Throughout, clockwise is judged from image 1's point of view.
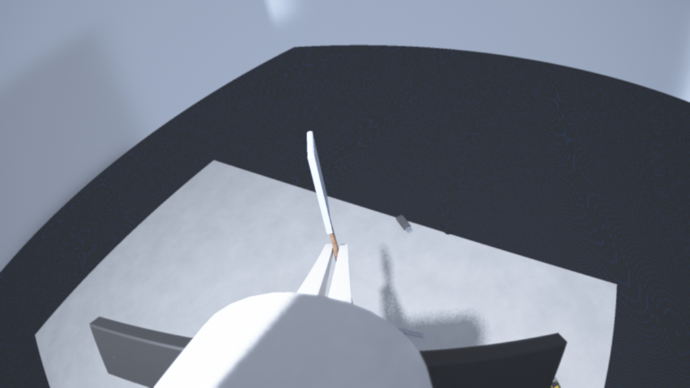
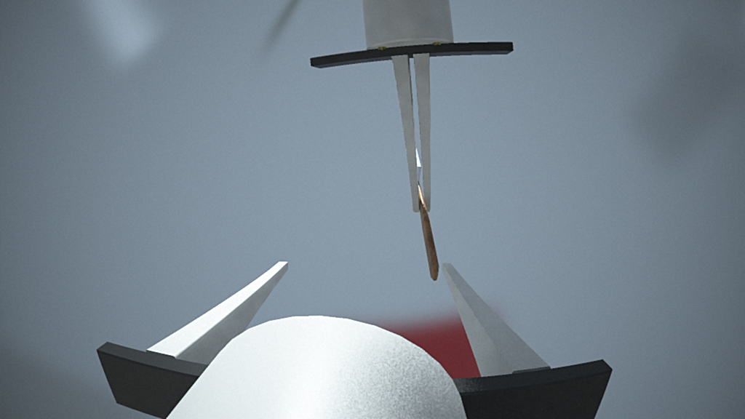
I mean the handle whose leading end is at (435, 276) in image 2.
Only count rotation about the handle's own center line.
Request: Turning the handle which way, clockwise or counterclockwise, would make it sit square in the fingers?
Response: Clockwise
